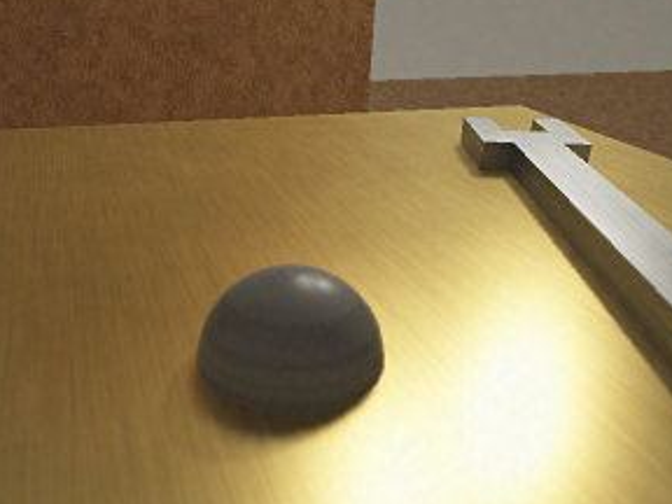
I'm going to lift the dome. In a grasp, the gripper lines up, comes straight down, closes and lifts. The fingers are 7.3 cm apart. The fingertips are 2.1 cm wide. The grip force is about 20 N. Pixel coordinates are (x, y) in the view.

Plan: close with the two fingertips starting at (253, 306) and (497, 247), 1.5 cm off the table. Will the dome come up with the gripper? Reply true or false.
false
